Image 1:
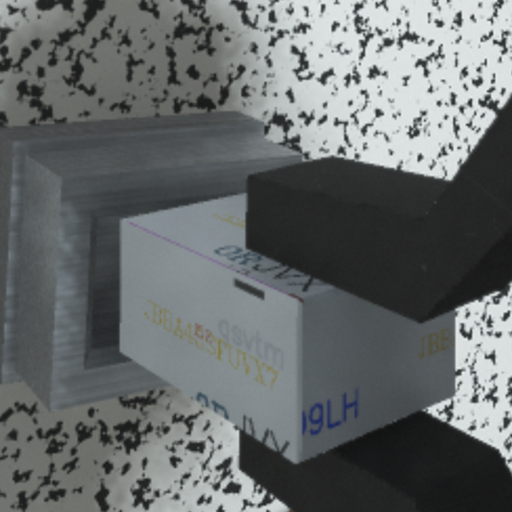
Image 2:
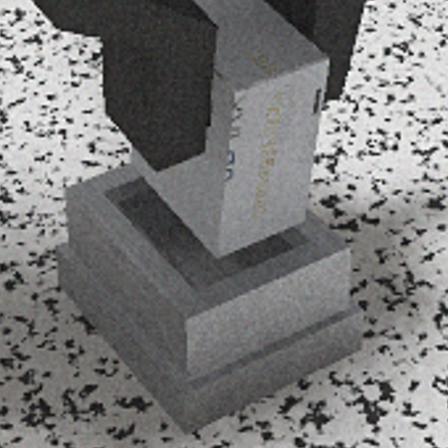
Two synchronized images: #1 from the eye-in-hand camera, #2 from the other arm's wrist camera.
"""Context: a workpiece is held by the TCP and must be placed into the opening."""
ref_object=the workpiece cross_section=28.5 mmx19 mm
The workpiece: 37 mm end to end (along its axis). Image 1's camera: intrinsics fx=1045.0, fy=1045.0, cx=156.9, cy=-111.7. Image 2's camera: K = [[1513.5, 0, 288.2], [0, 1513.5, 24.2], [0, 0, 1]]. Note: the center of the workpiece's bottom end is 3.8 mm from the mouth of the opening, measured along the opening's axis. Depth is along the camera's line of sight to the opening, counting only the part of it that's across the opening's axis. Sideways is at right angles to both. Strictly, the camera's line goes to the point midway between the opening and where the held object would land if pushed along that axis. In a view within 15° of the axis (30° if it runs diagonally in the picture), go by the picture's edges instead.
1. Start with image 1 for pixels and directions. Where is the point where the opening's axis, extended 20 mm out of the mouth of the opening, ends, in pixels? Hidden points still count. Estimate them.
(257, 325)
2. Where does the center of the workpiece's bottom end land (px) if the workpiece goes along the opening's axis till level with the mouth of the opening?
(183, 256)
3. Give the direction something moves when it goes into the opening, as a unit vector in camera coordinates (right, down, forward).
[-0.48, -0.03, 0.88]
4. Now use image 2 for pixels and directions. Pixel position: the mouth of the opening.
(203, 216)
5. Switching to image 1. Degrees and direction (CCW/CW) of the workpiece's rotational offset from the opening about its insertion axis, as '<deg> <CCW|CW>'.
2 CCW
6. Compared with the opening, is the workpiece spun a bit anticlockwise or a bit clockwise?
anticlockwise
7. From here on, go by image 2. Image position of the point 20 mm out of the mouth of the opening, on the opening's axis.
(201, 125)
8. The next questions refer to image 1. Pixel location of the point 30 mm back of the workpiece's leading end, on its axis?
(340, 332)
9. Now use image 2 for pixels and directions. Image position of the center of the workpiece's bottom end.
(216, 193)
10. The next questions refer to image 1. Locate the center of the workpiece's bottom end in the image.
(196, 264)
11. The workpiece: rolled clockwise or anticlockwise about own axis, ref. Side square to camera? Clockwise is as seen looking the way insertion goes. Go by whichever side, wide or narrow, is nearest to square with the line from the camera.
Anticlockwise
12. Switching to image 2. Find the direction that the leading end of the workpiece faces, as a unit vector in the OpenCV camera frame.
[-0.11, 0.81, 0.58]
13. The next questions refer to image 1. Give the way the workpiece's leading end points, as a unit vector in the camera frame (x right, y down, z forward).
[-0.59, 0.00, 0.81]
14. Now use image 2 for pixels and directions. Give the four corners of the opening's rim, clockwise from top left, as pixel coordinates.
(116, 194), (207, 158), (295, 239), (199, 280)
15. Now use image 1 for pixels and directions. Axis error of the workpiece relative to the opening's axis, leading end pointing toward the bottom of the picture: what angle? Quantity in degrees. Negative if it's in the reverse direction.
6
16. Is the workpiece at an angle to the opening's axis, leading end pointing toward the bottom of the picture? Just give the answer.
Yes
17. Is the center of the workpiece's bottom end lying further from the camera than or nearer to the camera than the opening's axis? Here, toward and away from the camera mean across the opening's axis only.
Nearer
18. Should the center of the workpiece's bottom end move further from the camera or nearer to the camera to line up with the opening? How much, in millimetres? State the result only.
Further, 2 mm
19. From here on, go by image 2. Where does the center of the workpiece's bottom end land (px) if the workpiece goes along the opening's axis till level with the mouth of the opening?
(216, 209)
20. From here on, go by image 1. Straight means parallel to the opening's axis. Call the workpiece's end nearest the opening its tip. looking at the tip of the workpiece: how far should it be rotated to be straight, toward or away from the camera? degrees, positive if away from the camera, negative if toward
+5°
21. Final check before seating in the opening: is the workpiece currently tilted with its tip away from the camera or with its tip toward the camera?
It is tilted with its tip 5° toward the camera.
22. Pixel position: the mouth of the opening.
(184, 274)
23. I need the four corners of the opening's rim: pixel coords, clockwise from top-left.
(103, 221), (265, 201), (259, 323), (96, 355)
